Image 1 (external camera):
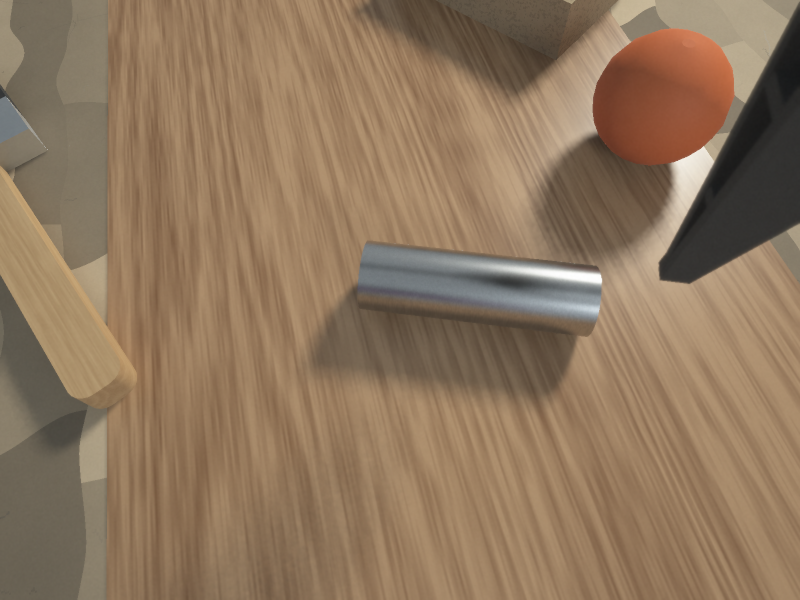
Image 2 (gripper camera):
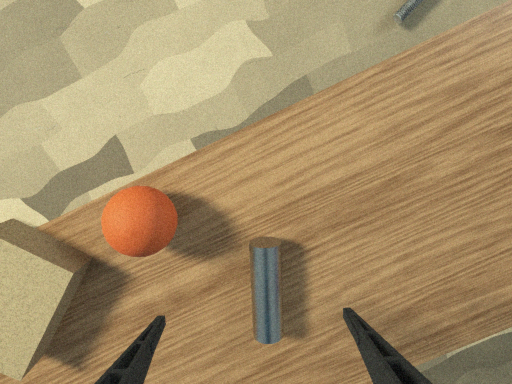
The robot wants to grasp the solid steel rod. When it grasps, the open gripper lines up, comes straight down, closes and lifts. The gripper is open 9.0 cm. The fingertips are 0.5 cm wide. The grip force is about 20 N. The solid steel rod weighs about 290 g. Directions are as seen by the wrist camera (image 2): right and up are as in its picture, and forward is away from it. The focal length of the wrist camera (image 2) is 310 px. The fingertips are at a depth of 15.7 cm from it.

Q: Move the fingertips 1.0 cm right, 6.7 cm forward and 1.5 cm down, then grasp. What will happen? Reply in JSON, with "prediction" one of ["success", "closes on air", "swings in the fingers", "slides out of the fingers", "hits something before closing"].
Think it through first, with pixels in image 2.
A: Open fingertips: (207, 301) and (331, 296)
Their height above the table: 2.9 cm
Way in: clear.
Between the pads: nothing. They close 0.5 cm short of it.
Answer: {"prediction": "closes on air"}

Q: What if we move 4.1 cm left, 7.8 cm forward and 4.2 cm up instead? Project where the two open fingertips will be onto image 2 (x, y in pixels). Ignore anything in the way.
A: (141, 221) and (260, 217)

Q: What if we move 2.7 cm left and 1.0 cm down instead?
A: (111, 339) and (289, 332)
